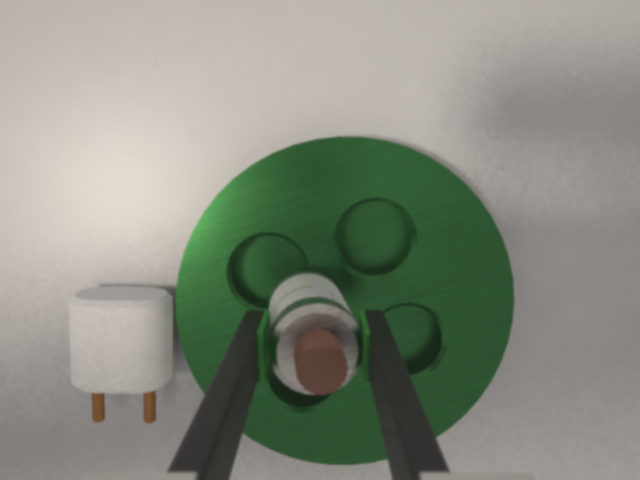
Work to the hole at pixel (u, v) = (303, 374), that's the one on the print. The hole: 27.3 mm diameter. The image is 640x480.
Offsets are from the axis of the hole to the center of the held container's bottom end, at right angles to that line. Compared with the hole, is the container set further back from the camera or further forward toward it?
Further forward
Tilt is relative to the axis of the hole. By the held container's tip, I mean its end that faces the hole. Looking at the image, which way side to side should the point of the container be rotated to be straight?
Right
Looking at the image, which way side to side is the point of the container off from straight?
Left
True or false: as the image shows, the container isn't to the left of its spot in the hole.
True
